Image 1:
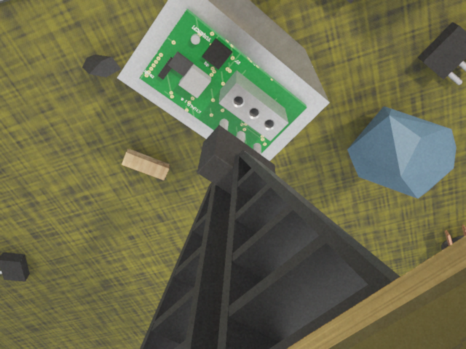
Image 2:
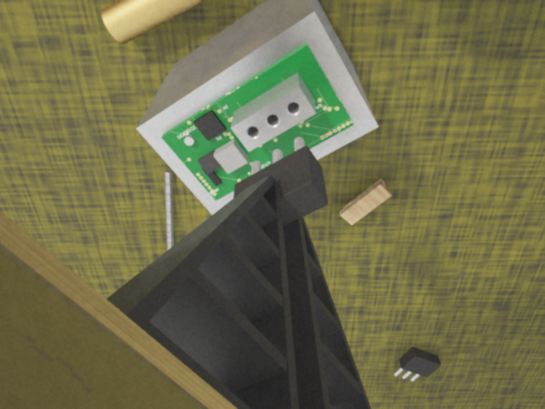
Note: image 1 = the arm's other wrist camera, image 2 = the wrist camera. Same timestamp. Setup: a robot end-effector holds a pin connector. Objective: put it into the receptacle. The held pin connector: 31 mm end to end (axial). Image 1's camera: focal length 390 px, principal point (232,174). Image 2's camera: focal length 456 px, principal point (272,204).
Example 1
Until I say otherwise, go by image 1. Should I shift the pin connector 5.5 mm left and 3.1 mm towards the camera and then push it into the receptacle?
No. That move goes the wrong way. Swing the pin connector's tail end 2° right, pivoting on its leading end. Shift the pin connector 5.5 mm right and 3.1 mm towards the camera. Then push it straight in.

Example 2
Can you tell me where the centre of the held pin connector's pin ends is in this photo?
(240,134)

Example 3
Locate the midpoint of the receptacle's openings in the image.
(254,113)

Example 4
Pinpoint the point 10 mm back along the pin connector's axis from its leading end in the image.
(239,149)

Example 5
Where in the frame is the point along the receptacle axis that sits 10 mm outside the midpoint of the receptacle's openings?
(255,125)

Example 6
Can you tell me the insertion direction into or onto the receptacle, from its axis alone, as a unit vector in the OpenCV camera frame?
[0.01, -0.57, 0.82]

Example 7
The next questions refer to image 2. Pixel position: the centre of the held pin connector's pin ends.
(277,153)

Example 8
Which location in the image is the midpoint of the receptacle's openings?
(272,120)

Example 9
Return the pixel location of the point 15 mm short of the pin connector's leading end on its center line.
(278,180)

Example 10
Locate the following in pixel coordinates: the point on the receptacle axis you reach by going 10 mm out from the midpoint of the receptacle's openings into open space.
(272,134)

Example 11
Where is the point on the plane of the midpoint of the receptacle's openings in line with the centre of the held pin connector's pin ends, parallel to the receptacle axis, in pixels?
(277,137)

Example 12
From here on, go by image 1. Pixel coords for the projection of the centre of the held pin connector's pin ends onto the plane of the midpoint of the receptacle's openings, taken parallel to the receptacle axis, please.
(240,121)
